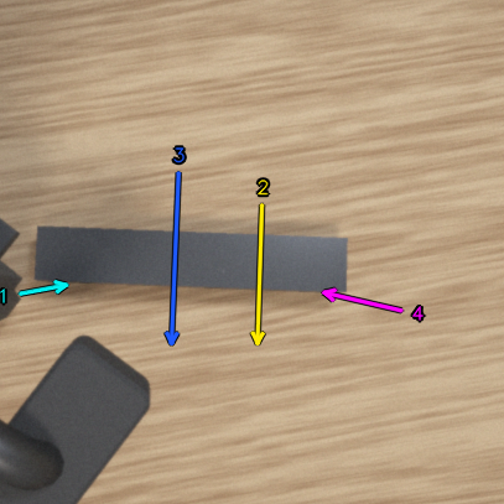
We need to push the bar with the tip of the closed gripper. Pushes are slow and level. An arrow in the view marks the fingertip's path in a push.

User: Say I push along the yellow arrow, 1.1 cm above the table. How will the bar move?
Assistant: It slides, and turns clockwise by about 40° (seen from above).

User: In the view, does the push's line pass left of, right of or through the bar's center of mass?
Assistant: Right of it

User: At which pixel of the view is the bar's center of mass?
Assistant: [191, 260]

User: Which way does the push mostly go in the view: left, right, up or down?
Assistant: down
